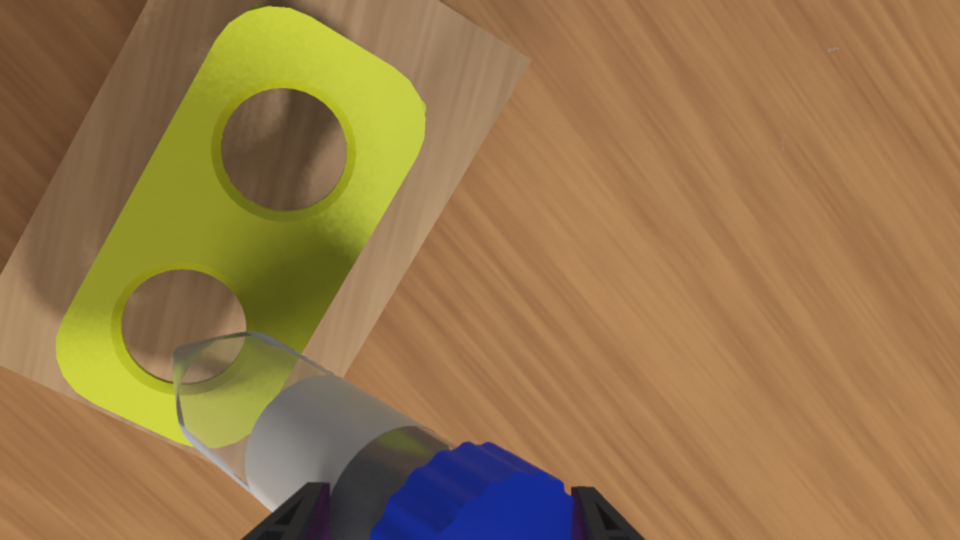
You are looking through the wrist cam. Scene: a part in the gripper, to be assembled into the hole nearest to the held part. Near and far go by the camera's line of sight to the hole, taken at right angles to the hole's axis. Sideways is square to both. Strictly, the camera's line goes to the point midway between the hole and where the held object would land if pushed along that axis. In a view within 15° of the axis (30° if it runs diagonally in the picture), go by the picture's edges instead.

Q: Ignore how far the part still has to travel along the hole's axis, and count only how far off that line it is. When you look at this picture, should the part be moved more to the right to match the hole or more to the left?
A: left
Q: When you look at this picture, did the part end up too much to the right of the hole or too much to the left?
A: right
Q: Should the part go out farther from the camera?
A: No
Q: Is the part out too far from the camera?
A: Yes
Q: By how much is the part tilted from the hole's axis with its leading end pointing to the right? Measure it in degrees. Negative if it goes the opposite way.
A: -30
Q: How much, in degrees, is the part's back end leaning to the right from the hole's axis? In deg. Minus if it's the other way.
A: +30
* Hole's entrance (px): [183, 330]
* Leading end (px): [185, 357]
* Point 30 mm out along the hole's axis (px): [167, 373]
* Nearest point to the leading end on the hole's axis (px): [180, 337]
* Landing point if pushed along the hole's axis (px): [188, 349]
